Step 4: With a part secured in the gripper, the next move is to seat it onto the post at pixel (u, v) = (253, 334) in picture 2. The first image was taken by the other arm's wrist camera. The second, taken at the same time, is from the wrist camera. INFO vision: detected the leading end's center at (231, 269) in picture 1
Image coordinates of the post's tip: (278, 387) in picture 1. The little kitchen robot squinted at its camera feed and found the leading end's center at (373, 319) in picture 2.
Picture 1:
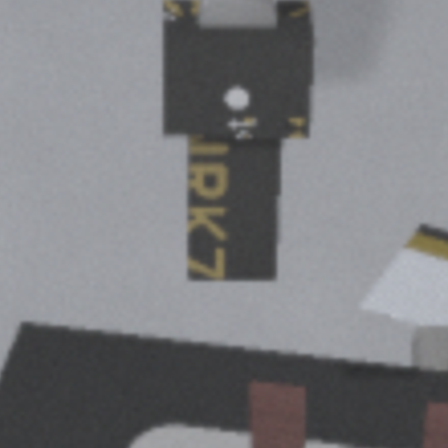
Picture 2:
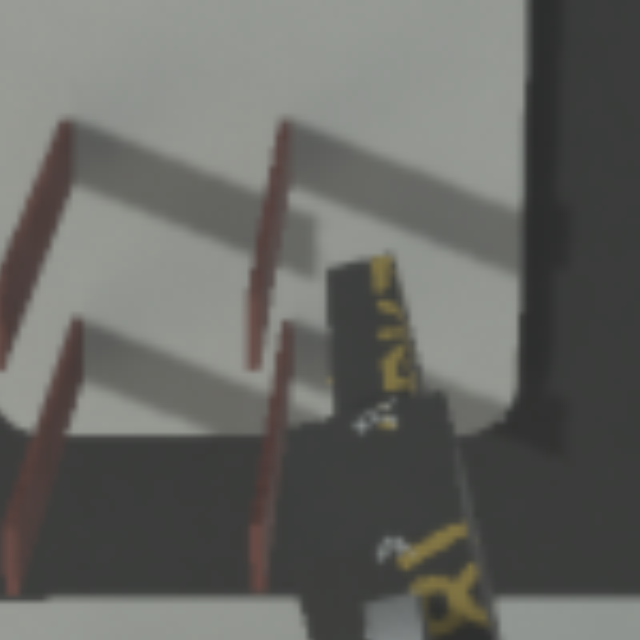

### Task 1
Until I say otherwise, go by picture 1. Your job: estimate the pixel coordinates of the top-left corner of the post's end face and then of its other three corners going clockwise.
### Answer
(251, 381), (305, 387), (304, 393), (250, 386)
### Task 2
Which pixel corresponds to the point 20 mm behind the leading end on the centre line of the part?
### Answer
(234, 147)
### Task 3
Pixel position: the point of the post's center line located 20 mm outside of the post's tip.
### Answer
(279, 277)
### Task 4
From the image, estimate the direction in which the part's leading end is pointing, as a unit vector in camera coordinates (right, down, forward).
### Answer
[-0.04, 0.78, 0.63]
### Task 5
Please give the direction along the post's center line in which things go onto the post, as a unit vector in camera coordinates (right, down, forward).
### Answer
[-0.01, 0.71, 0.70]
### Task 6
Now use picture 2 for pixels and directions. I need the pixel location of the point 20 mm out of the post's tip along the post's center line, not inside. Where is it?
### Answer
(228, 474)
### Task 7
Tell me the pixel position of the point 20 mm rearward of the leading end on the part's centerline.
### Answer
(388, 471)
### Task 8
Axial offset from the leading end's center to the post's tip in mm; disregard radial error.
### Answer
10.9 mm
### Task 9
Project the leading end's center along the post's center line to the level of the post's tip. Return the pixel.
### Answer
(378, 251)
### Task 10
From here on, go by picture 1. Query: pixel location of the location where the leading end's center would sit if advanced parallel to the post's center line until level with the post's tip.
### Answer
(231, 328)
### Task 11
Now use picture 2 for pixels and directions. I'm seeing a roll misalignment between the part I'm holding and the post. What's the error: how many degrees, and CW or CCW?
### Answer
12° CCW
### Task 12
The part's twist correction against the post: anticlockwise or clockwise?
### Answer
The twist correction is clockwise.
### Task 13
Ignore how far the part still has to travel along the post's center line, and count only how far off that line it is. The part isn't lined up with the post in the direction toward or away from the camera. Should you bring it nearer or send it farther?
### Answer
Farther
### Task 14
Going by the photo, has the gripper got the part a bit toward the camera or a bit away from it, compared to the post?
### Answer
A bit toward the camera, 10.2 mm.
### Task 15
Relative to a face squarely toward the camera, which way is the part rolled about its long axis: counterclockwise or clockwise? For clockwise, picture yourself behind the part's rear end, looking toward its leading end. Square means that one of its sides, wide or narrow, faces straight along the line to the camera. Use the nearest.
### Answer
counterclockwise
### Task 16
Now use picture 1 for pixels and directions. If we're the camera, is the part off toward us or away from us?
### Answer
away from us
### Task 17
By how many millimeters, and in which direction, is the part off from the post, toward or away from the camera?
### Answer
13.2 mm away from the camera
